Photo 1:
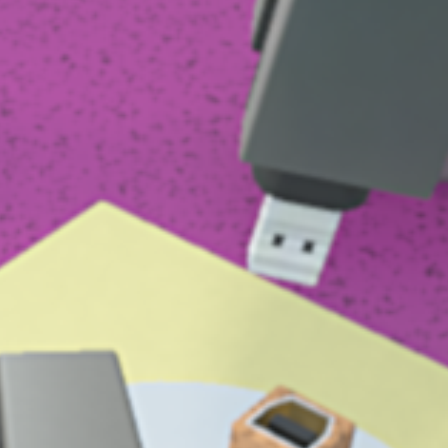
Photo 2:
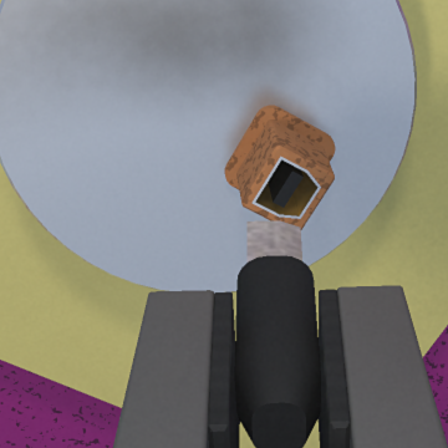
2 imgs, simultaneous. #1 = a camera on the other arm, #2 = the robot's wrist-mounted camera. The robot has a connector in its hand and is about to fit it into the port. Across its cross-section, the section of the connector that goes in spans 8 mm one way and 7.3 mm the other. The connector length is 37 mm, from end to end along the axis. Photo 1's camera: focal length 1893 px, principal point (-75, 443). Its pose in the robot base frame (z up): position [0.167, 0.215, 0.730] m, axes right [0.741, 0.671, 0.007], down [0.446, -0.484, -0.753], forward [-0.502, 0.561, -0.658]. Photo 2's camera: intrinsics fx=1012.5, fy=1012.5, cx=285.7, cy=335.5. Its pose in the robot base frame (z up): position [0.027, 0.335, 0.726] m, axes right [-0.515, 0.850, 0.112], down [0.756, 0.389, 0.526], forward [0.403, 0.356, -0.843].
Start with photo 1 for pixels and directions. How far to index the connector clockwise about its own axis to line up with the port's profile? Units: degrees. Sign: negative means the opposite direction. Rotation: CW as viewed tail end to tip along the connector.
+32
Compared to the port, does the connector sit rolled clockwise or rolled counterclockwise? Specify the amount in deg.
Counterclockwise, 32 degrees
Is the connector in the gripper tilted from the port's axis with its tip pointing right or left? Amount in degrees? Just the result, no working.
Left, 8 degrees
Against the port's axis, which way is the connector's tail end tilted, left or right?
Right
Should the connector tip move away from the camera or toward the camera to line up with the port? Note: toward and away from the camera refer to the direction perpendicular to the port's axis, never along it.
Away
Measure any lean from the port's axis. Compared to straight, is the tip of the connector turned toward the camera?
No
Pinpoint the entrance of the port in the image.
(294, 422)
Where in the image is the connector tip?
(282, 259)
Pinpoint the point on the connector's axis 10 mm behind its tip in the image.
(304, 195)
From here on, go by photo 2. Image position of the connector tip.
(274, 243)
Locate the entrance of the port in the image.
(288, 191)
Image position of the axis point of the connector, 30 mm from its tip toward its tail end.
(278, 388)
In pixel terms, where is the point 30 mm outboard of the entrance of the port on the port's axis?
(312, 277)
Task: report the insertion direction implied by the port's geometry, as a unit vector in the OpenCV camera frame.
[-0.11, -0.53, 0.84]
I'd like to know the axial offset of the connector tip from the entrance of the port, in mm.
29 mm
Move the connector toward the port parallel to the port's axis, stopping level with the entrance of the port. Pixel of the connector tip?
(256, 164)
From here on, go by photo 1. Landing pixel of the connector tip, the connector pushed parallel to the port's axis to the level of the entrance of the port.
(252, 444)
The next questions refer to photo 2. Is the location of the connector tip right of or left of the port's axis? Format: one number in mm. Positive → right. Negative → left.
-4
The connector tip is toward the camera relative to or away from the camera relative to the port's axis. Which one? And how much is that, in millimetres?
Toward, 6 mm
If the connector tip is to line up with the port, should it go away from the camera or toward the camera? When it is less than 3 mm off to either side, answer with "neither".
Away
